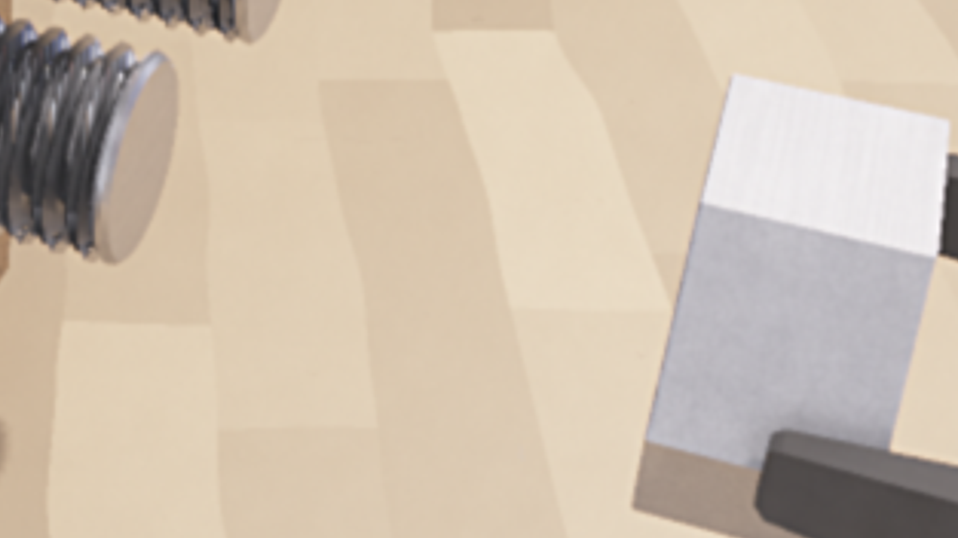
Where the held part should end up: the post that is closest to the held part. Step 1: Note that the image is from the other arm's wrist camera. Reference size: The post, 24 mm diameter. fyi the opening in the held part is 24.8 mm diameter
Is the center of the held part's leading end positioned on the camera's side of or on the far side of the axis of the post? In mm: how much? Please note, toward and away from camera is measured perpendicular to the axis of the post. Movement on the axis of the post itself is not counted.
0 mm
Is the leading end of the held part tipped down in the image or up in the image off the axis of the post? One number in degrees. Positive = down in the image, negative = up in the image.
0
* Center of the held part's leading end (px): (679, 293)
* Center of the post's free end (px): (145, 161)
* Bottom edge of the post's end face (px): (120, 261)
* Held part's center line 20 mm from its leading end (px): (890, 345)
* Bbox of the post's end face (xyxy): [108, 61, 179, 261]
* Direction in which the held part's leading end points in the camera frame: [-0.93, -0.22, 0.28]
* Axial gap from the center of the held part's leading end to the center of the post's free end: 56 mm
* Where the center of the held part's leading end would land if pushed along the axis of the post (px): (145, 160)
